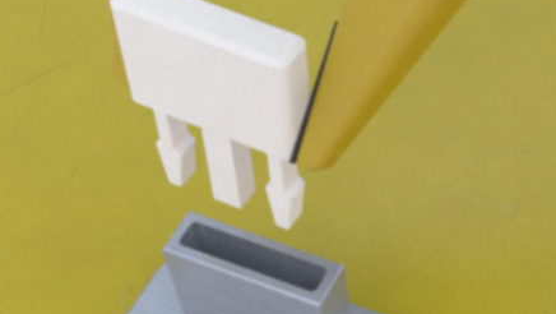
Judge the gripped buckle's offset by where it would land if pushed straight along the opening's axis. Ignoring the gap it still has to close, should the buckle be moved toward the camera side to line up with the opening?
Yes
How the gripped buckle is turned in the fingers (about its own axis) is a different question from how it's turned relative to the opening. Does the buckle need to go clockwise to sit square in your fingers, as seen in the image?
Yes
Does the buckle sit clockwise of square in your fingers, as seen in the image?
No
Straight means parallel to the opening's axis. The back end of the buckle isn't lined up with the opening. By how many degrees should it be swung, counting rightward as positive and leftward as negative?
-3°
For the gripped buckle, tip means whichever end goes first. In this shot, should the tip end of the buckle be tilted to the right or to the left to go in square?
It should be tilted to the right.
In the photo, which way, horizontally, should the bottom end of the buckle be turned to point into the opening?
Right
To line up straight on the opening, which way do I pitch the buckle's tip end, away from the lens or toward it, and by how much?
Away from the lens, 3°
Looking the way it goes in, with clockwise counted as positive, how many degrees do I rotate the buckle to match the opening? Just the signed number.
-3
